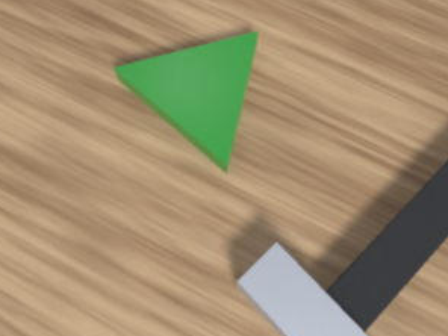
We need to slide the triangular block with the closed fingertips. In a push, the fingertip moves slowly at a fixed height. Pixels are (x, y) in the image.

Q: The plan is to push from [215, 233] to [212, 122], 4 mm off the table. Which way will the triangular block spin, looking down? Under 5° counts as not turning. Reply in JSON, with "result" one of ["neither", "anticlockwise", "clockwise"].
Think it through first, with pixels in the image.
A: In the image, it goes mostly up.
The center of mass is at [200, 91].
The push's line passes right of the center of mass.
Pushing up, right of the center of mass, turns it counterclockwise.
Answer: {"result": "anticlockwise"}
